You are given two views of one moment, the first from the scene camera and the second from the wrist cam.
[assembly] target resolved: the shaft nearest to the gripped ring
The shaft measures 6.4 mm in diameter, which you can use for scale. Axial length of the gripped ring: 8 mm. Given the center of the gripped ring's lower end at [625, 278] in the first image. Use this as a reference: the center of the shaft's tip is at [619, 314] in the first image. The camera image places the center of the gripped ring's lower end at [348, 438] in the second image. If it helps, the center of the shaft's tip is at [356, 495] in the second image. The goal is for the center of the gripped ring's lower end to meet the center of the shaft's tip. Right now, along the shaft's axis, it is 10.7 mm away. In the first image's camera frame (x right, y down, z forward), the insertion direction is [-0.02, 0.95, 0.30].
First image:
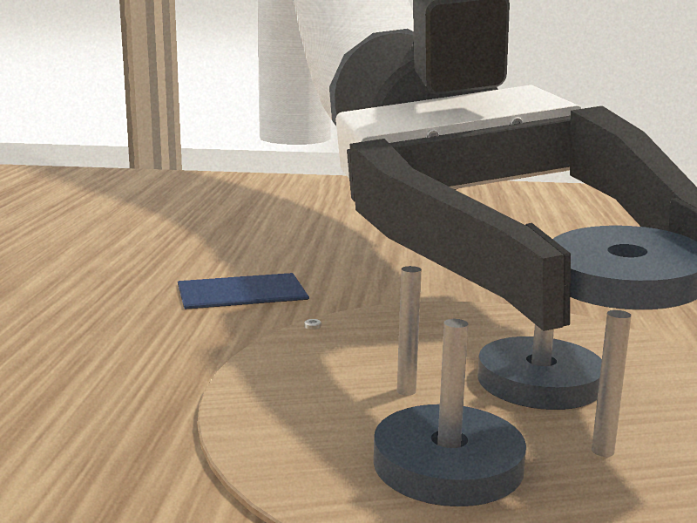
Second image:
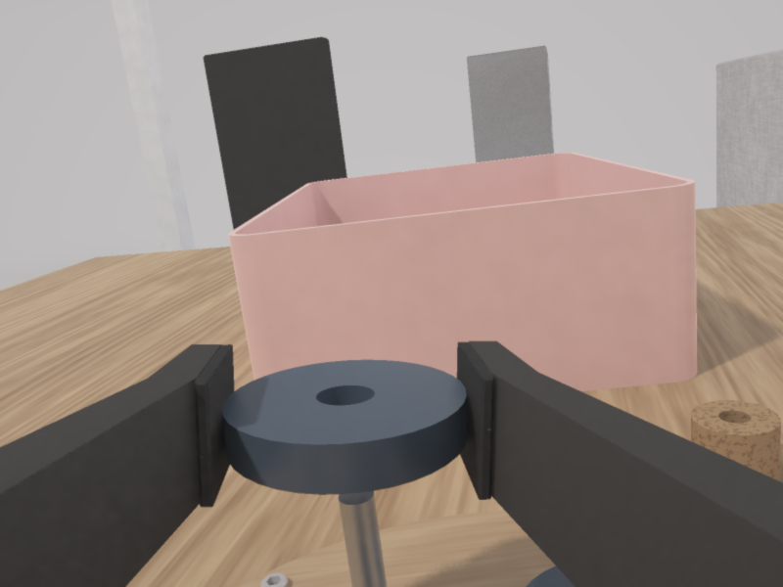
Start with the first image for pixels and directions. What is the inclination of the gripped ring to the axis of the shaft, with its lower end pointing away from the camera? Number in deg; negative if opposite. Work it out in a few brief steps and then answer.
Lower end at [625, 278]
10 mm back along its center line: [627, 243]
If it were straight, that would be at [629, 242]
The difference has a component of 0.8 px toward the camera
At about 0.98 px/mm, that's 0.8 / 0.98 = 0.8 mm
Its rear end leans asin(0.8 / 10) = 5° that way, so its lower end points away from the camera
=> 5
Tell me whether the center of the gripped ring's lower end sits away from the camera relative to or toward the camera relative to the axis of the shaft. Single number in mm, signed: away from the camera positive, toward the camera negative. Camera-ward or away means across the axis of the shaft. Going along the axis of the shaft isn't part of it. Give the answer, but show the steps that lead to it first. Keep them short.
The first image: lower end at [625, 278], shaft at [619, 314]
The second image: lower end at [348, 438], shaft at [356, 495]
Let g be the gap along the axis, d the offset away from the first image's camera, and s the offset to the right in the first image
s ≈ 0.5 mm
In the first image it looks 9.8 mm out along the axis: 0.94 g + 0.34 d = 9.8
In the second image it looks 9.7 mm out along the axis: 0.87 g - 0.41 d + 0.28 s = 9.7
Solving: g = 10.7 mm, d = -0.7 mm
=> -0.7
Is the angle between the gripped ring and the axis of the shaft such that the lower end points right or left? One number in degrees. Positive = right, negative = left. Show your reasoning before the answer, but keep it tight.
Lower end at [625, 278]
10 mm back along its center line: [627, 243]
If it were straight, that would be at [629, 242]
The difference has a component of 1.5 px left
At about 3.94 px/mm, that's 1.5 / 3.94 = 0.4 mm
Its rear end leans asin(0.4 / 10) = 2° that way, so its lower end points right
=> 2
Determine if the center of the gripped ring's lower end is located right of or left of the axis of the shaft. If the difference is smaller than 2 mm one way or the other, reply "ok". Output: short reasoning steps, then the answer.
Lower end at [625, 278], shaft at [619, 314]
Gap along the axis ≈ 10.7 mm
Pushed straight on, it lands at [620, 315]
Its miss has a component of 1.8 px right
Scale that way ≈ 3.83 px/mm
Offset = 1.8 / 3.83 = 0.5 mm
=> ok
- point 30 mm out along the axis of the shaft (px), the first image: [631, 208]
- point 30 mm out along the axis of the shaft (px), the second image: [332, 335]
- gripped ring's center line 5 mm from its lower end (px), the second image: [346, 411]
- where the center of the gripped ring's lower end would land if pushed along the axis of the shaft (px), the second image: [356, 492]
